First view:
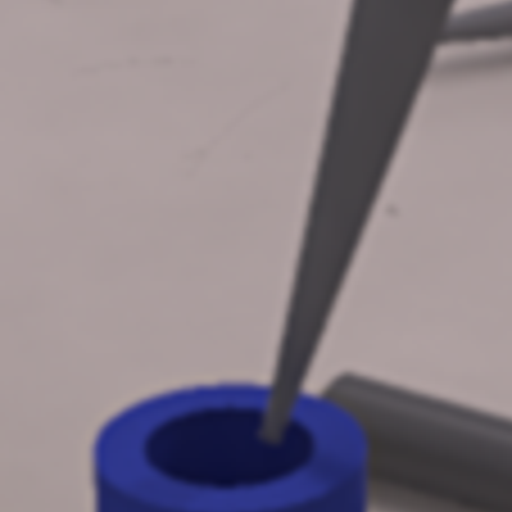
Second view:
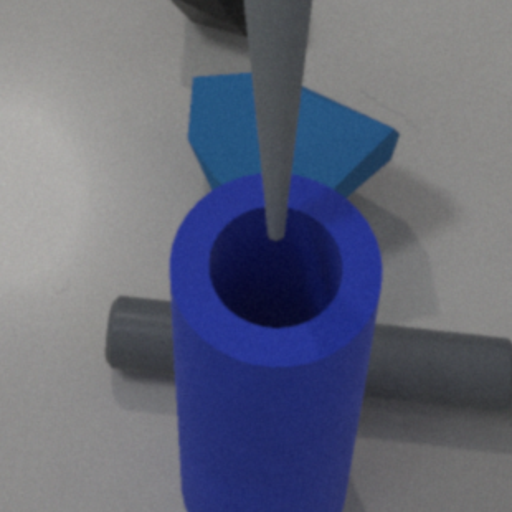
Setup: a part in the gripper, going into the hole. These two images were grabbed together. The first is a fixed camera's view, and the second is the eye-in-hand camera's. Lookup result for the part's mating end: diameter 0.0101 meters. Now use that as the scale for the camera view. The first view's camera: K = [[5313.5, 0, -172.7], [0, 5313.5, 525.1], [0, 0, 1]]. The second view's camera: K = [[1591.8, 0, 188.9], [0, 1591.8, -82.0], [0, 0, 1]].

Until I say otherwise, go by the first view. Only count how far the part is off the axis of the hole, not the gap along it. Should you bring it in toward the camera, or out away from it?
In toward the camera
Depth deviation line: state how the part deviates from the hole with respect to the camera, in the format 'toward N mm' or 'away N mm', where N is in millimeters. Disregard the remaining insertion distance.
away 1 mm
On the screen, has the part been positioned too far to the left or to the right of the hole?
It has been positioned too far to the right.
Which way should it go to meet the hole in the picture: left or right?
Left
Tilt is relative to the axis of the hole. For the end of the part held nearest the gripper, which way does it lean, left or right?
right
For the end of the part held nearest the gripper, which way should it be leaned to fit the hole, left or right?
left
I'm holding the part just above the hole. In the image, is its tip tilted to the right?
No
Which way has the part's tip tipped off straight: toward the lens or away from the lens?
Toward the lens, by 4.5°.
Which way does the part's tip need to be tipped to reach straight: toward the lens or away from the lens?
Away from the lens, by 4.5°.
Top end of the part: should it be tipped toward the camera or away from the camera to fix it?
toward
